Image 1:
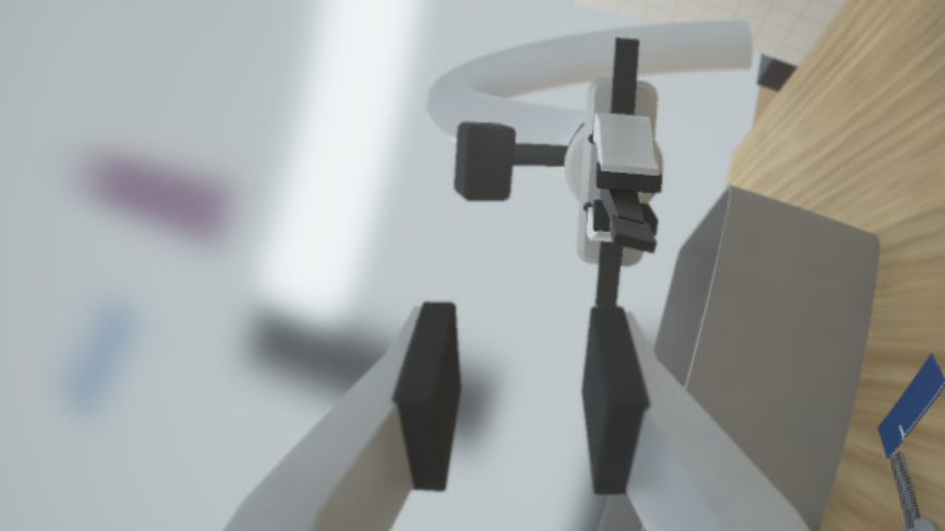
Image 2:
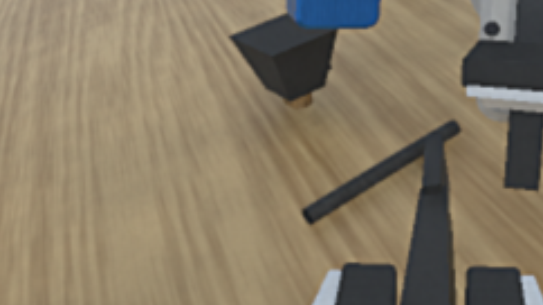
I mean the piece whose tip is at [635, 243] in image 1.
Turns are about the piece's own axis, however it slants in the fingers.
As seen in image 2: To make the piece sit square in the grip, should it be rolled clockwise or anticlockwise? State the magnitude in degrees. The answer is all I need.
Clockwise, 10 deg

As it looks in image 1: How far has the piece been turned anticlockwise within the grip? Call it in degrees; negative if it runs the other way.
-10

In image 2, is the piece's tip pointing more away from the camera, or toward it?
Away
